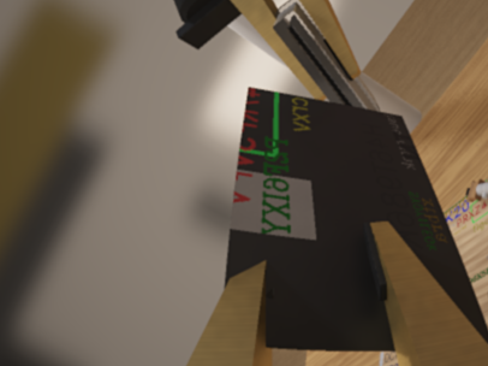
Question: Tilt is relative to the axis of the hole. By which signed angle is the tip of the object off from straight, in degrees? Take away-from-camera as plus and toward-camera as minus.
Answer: -12°
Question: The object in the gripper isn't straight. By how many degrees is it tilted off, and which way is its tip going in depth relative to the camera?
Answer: 12°, tip toward the camera
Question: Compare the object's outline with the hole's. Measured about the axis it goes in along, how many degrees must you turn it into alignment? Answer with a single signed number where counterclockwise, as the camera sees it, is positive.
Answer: -39 degrees
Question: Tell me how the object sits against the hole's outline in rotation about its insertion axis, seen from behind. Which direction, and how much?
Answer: Counterclockwise, 39 degrees
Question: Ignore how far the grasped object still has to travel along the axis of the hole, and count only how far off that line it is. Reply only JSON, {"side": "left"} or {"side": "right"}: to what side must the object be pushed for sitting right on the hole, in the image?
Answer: {"side": "right"}
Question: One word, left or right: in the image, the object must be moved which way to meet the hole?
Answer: right
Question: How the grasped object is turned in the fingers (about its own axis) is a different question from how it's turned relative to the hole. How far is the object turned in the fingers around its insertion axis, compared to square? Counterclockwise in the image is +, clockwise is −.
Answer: -19°
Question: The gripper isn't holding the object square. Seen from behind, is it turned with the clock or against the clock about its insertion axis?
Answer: It's turned with the clock.
